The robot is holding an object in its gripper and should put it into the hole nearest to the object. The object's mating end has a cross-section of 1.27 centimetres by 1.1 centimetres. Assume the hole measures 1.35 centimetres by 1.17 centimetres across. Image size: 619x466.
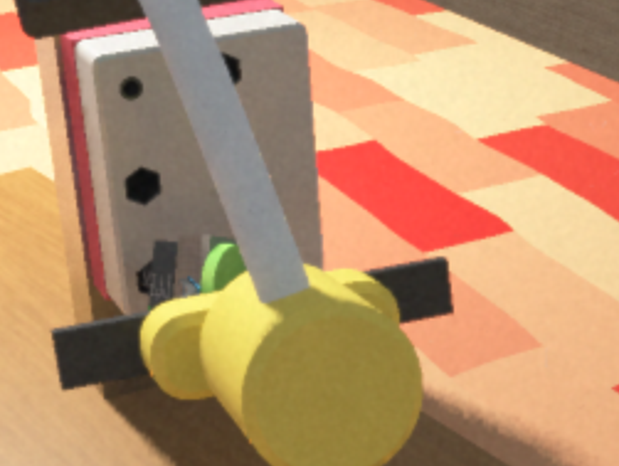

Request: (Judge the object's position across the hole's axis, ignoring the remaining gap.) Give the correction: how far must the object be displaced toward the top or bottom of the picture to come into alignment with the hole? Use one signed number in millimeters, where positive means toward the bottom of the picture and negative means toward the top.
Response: +2.1 mm
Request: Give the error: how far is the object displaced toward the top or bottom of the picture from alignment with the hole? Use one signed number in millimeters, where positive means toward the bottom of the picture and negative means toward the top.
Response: -2.1 mm
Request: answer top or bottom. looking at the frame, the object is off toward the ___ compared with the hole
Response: top
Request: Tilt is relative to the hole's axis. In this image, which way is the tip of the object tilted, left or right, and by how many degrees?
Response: Left, 3 degrees
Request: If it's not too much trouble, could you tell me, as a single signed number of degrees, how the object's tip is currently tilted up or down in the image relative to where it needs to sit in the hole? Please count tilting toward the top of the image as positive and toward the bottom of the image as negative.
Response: -18°
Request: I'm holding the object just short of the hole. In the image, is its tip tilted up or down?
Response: Down
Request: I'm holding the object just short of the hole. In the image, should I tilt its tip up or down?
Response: Up
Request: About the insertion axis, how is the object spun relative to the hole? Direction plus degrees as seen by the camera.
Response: CW 18°
